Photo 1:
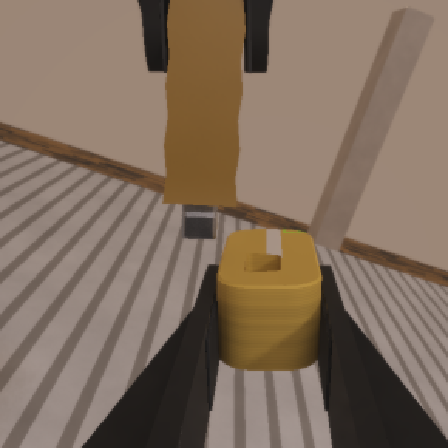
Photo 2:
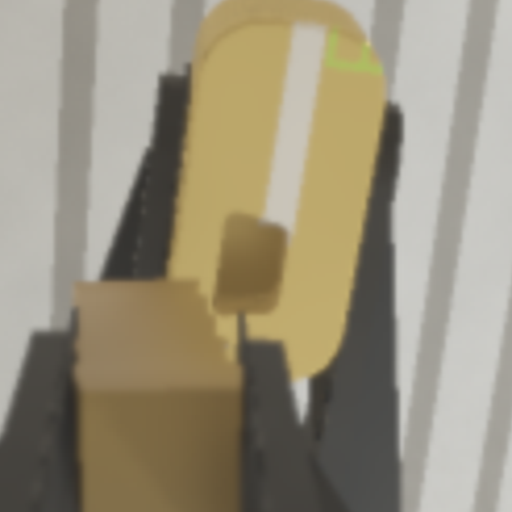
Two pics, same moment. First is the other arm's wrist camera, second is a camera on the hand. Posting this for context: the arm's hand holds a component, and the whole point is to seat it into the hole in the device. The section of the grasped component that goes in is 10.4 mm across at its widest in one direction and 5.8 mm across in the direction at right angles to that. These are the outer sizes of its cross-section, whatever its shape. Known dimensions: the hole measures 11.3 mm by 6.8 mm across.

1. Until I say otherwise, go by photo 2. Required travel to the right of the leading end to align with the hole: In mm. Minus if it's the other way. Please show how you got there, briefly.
Leading end at [134, 335], hole at [251, 266]
Gap along the axis ≈ 6.7 mm
Pushed straight in, it lands at [135, 311]
Its miss has a component of 115.8 px to the left
Scale that way ≈ 9.72 px/mm
Offset = 115.8 / 9.72 = 11.9 mm
Answer: 11.9
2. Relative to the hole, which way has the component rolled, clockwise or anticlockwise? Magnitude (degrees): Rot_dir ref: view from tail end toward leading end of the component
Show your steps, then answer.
Across its leading end, its midline runs from [106, 336] to [161, 335]
Matched to the hole, that would run from [106, 332] to [161, 338]
So it's rolled about 7° anticlockwise
Answer: anticlockwise, 7 degrees
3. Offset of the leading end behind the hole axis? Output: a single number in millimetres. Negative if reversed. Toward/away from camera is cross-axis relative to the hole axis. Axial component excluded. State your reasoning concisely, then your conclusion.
Photo 2: leading end at [134, 335], hole at [251, 266]
Photo 1: leading end at [198, 236], hole at [263, 262]
Let g be the gap along the axis, d the offset away from photo 2's camera, and s the offset to the right in photo 2
s ≈ -11.9 mm
In photo 2 it looks 5.3 mm out along the axis: 0.34 g + 0.93 d + 0.1 s = 5.3
In photo 1 it looks 4.4 mm out along the axis: 0.95 g - 0.31 d + 0.04 s = 4.4
Solving: g = 6.6 mm, d = 4.6 mm
Answer: 4.6
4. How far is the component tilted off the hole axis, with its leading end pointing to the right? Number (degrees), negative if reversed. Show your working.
Leading end at [134, 335]
30 mm back along its center line: [149, 412]
If it were straight, that would be at [122, 476]
The difference has a component of 28.2 px to the right
At about 12.32 px/mm, that's 28.2 / 12.32 = 2.3 mm
Its tail end leans asin(2.3 / 30) = 4° that way, so its leading end points to the left
Answer: -4
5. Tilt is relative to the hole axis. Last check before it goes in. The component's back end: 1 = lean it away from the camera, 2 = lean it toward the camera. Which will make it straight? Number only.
1
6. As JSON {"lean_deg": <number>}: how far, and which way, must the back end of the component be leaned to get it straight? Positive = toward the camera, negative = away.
{"lean_deg": -10}
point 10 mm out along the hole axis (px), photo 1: [263, 210]
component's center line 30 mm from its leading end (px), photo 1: [205, 56]
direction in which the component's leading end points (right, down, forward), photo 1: [-0.06, 0.99, 0.16]
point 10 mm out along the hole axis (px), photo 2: [255, 302]
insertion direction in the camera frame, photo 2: [0.01, -0.40, 0.92]
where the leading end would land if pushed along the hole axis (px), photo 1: [200, 273]
